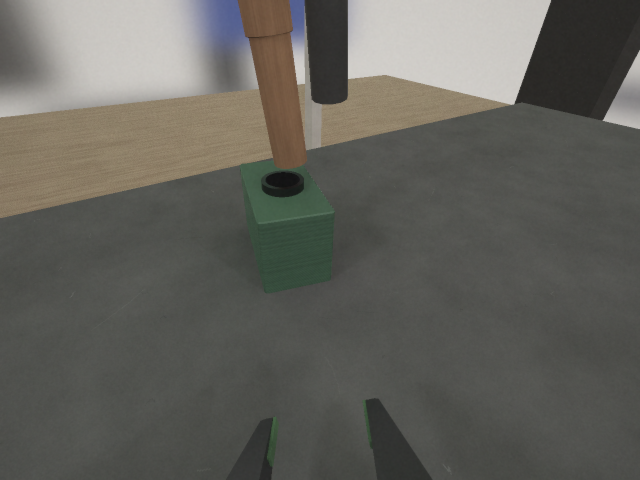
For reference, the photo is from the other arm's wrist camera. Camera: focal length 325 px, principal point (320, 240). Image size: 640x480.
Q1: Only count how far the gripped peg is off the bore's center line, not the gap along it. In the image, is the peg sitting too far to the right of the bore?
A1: Yes
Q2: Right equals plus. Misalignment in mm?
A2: 6 mm
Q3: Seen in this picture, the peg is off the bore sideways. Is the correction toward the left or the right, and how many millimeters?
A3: Toward the left, 6 mm
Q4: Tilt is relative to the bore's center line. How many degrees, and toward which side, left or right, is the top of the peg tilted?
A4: 7 degrees, left
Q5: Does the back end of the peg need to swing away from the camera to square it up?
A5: Yes
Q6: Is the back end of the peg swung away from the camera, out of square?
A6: No
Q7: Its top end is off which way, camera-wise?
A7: Toward the camera.
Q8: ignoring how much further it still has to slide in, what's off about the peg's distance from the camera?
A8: it's too far
